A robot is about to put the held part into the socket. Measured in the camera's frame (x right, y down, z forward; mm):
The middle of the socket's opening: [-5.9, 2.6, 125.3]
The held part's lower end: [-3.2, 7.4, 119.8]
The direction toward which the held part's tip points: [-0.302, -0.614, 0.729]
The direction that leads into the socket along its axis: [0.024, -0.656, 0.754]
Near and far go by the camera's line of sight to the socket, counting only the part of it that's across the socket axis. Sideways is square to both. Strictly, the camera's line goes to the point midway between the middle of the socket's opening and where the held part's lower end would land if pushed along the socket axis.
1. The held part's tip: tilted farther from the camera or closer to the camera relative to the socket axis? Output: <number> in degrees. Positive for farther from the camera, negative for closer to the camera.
2
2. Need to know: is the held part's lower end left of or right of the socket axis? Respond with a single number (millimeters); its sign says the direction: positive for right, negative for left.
2.8
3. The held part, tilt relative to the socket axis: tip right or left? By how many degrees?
19° left
